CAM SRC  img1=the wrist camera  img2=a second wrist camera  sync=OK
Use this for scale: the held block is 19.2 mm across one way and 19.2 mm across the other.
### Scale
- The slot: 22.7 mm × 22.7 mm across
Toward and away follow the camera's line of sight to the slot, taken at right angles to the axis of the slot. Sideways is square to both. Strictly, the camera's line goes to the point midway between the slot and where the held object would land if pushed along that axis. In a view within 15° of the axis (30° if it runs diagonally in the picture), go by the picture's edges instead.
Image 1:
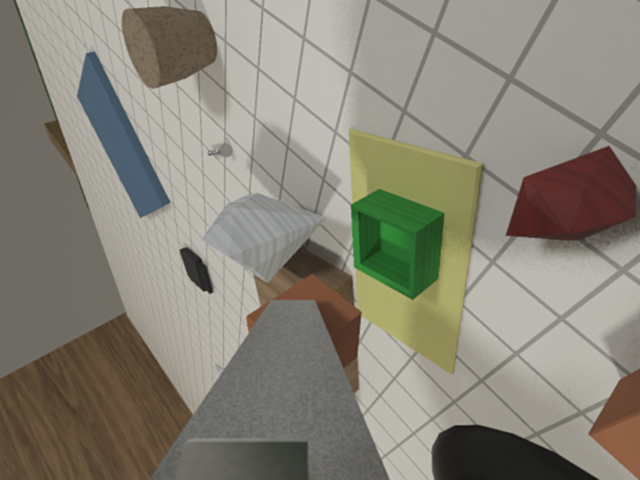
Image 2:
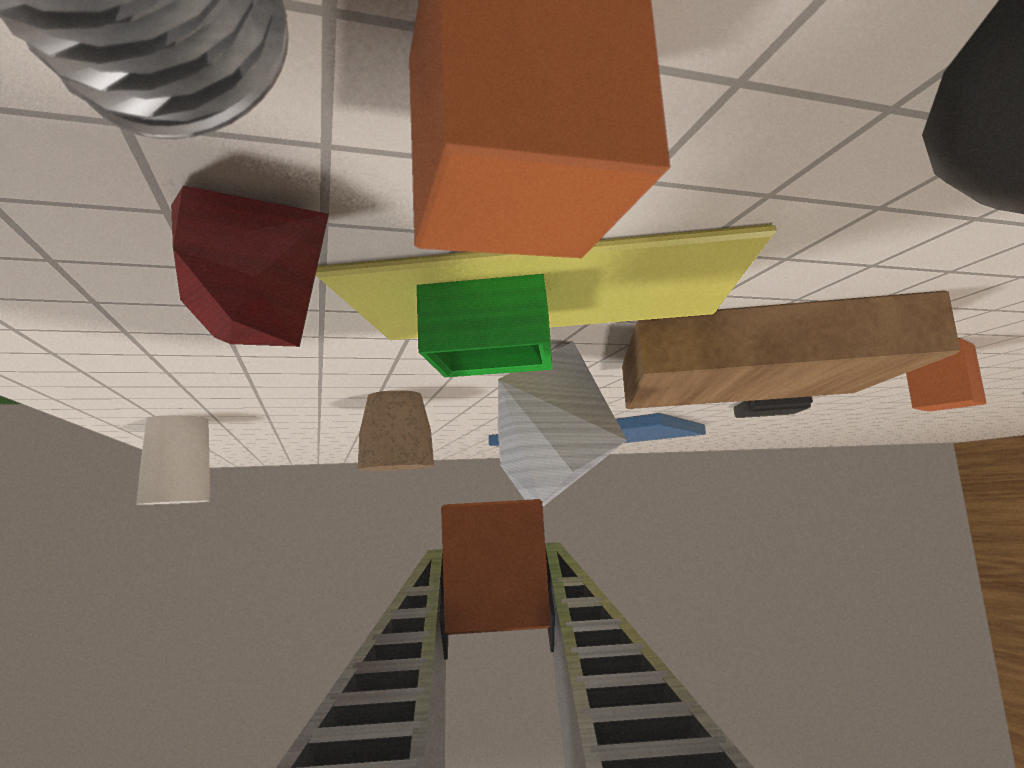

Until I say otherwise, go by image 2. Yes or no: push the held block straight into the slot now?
No. Turn the held block 7° anticlockwise, as seen from its back end. Move the held block 1.4 mm to the right and 10.2 mm away from the viewer. Then slide it straight in.
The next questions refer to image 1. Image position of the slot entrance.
(381, 252)
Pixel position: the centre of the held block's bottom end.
(336, 314)
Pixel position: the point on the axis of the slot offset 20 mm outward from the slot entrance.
(339, 280)
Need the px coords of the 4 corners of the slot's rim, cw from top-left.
(355, 212), (409, 236), (407, 291), (358, 265)
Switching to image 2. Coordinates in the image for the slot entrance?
(491, 361)
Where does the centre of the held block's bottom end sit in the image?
(491, 501)
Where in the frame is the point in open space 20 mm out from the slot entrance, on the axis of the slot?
(495, 448)
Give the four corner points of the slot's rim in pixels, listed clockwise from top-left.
(431, 354), (537, 345), (542, 368), (451, 375)
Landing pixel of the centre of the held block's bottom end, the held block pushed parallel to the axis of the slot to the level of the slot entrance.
(484, 351)
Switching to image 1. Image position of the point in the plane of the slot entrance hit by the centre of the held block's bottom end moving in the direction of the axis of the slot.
(405, 263)
